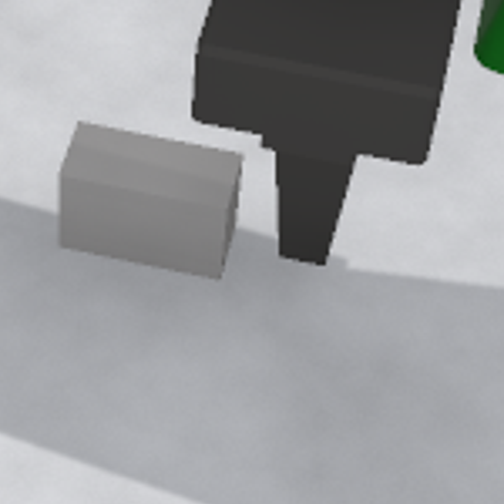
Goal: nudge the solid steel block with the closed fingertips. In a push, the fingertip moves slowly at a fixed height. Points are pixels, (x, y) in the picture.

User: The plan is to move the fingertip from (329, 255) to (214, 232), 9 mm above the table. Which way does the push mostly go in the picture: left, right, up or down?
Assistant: left

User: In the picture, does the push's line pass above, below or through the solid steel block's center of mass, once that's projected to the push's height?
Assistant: Through it

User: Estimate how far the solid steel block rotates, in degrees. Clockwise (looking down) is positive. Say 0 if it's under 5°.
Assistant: 0
